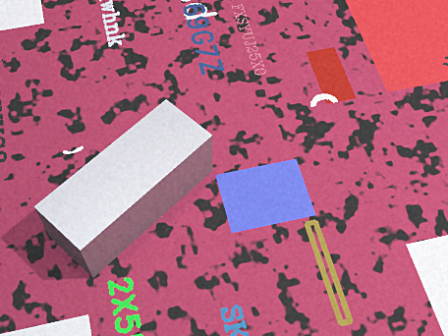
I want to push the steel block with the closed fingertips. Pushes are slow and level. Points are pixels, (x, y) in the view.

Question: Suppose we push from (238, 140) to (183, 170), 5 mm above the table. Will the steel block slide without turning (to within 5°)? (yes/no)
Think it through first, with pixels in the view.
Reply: In the view, it goes mostly left.
The center of mass is at (130, 187). Projected to the push's height, it's at (132, 197).
The push's line passes through the center of mass.
Pushing left, through the center of mass, slides it with almost no turn.
Answer: yes
